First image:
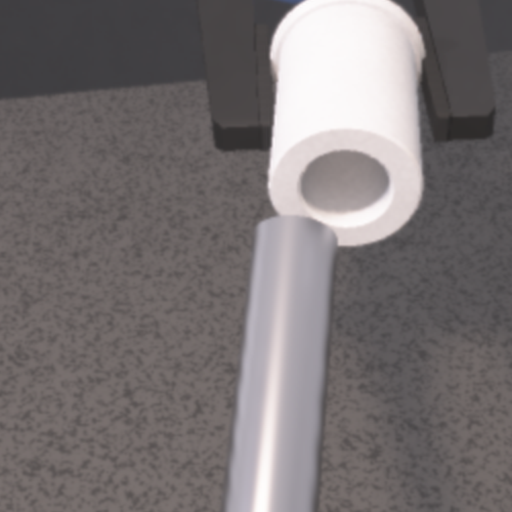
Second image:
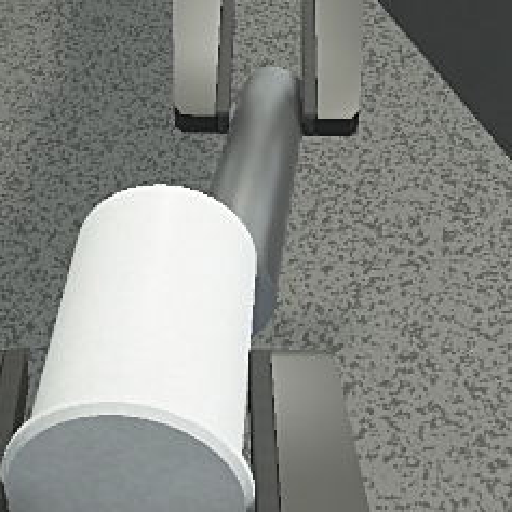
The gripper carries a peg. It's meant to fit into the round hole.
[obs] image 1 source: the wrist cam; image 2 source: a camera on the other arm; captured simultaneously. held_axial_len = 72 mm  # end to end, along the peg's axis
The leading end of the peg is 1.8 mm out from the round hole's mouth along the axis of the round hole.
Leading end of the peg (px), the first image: (295, 239)
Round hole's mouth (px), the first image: (345, 189)
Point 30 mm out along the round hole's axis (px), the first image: (343, 352)
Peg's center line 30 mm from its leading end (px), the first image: (275, 445)
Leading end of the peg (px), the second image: (226, 296)
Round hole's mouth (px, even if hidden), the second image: (166, 254)
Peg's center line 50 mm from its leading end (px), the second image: (263, 144)
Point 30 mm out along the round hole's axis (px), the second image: (192, 102)
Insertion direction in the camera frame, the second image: [-0.09, 0.46, -0.88]
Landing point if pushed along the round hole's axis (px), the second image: (225, 307)
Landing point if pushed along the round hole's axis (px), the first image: (295, 231)
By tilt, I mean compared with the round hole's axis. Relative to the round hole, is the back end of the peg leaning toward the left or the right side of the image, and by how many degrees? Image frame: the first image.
Toward the left side, 2 degrees
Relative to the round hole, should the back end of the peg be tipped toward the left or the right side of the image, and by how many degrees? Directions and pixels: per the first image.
Toward the right side, 2 degrees
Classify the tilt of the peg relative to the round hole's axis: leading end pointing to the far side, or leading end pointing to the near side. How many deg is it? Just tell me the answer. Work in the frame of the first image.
Near side, 16°
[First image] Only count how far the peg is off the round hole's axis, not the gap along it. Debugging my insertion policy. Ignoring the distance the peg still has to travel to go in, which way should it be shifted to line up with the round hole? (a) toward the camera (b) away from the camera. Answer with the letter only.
a
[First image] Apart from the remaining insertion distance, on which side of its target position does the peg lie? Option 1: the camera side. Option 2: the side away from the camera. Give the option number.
2
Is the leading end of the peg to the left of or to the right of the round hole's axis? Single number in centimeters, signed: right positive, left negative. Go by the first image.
-0.6
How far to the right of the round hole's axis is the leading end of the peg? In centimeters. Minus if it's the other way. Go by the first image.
-0.6
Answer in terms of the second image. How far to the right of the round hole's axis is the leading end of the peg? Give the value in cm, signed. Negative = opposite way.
+0.7
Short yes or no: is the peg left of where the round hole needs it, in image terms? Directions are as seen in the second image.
No
